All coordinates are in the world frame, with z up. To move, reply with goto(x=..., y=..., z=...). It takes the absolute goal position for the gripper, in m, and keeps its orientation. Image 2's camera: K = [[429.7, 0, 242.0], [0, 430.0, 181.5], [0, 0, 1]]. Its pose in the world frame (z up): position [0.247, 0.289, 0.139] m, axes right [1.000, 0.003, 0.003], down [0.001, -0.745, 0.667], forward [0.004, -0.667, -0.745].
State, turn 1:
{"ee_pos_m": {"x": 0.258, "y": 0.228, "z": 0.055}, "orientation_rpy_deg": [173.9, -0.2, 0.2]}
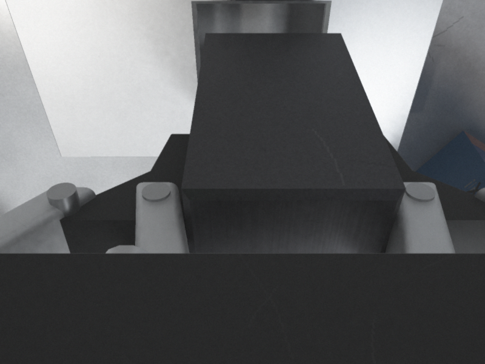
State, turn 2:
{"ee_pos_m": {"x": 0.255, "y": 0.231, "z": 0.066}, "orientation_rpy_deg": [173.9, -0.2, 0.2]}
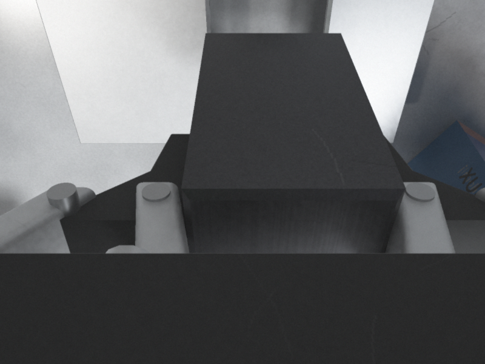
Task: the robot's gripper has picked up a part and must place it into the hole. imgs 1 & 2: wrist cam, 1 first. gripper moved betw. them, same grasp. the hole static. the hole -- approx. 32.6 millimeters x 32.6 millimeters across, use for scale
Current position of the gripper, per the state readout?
{"x": 0.255, "y": 0.231, "z": 0.066}
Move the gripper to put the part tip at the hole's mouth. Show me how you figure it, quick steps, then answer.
Now at {"x": 0.255, "y": 0.231, "z": 0.066}
Move by {"x": 0.000, "y": 0.000, "z": -0.019}
x: 0.255 + 0.000 = 0.255
y: 0.231 + 0.000 = 0.231
z: 0.066 - 0.019 = 0.047
=> goto(x=0.255, y=0.231, z=0.047)
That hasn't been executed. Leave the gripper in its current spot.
goto(x=0.255, y=0.231, z=0.066)
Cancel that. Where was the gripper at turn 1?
{"x": 0.258, "y": 0.228, "z": 0.055}
